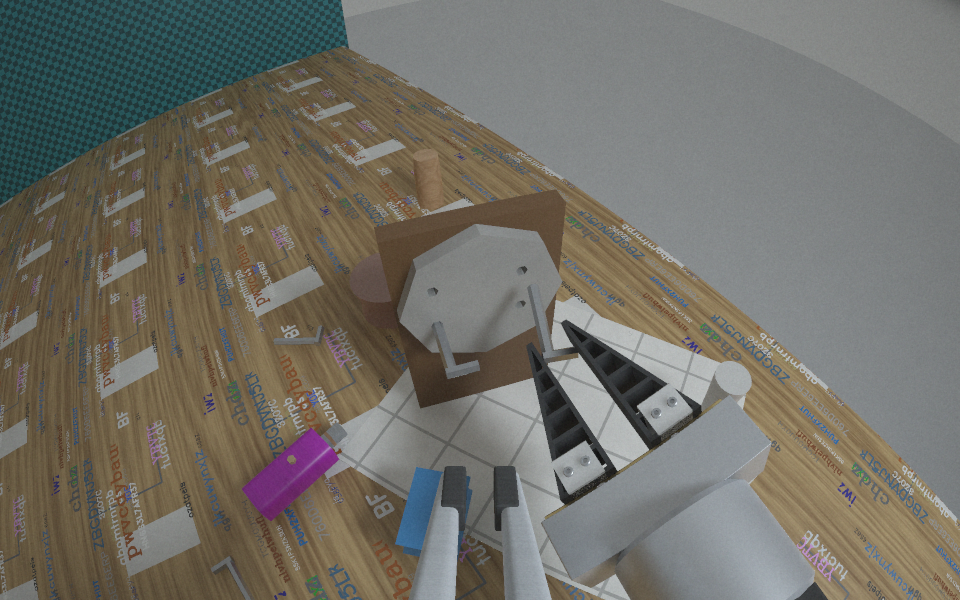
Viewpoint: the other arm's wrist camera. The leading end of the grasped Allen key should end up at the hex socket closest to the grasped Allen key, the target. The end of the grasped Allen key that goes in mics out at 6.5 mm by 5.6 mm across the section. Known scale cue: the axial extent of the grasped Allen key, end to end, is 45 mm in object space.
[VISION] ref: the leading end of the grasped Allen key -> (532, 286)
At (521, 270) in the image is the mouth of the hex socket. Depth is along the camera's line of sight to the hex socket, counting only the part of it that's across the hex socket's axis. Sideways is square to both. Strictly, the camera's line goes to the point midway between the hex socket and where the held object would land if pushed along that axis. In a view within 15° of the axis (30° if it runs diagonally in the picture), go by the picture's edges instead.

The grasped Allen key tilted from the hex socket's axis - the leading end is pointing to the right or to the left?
right
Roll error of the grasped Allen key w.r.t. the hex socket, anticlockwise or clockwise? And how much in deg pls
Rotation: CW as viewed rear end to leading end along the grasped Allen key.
Can't tell exactly from this view: probably between 2° clockwise and 28° anticlockwise. I'd look again from closer, or from another side.
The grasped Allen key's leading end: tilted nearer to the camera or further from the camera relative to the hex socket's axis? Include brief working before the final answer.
Leading end at (532, 286)
30 mm back along its center line: (544, 335)
If it were straight, that would be at (554, 327)
The difference has a component of 5.2 px further from the camera
At about 1.11 px/mm, that's 5.2 / 1.11 = 4.7 mm
Its rear end leans asin(4.7 / 30) = 9° that way, so its leading end points nearer to the camera
Answer: nearer
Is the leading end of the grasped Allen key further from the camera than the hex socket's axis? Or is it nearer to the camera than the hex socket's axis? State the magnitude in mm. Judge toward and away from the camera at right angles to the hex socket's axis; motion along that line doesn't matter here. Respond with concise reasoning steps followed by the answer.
Leading end at (532, 286), hex socket at (521, 270)
Gap along the axis ≈ 10.6 mm
Pushed straight in, it lands at (525, 273)
Its miss has a component of 4.0 px further from the camera
Scale that way ≈ 1.21 px/mm
Offset = 4.0 / 1.21 = 3.3 mm
Answer: further, 3.3 mm
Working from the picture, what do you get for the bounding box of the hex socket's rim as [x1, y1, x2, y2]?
[515, 266, 527, 275]
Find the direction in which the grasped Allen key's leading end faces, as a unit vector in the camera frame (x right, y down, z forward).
[-0.15, -0.86, 0.49]
